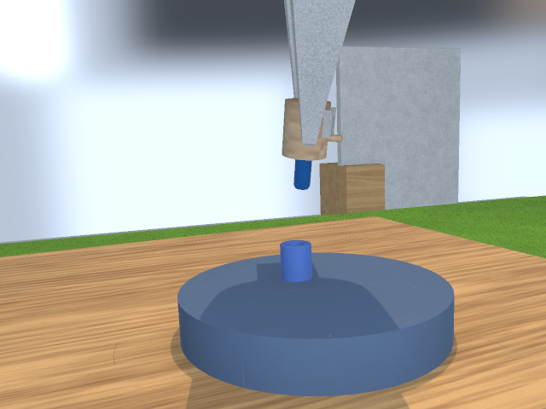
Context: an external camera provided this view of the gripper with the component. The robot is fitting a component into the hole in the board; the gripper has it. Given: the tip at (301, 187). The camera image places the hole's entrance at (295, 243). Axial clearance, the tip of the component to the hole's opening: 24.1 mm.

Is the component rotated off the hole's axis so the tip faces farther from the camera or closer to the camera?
Farther
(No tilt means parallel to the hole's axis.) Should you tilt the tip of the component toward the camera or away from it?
toward
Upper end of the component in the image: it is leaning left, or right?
right
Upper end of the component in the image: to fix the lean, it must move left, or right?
left
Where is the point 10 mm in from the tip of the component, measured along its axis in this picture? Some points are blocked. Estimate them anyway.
(303, 165)
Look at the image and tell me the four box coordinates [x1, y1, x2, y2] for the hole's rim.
[287, 241, 303, 245]
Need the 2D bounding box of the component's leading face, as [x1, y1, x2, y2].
[295, 186, 308, 189]
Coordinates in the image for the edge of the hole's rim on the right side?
(303, 243)
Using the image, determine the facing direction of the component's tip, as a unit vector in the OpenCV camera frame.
[-0.05, 0.95, 0.32]
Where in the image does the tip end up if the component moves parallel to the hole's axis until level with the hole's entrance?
(303, 242)
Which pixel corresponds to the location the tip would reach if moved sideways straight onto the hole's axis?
(293, 188)
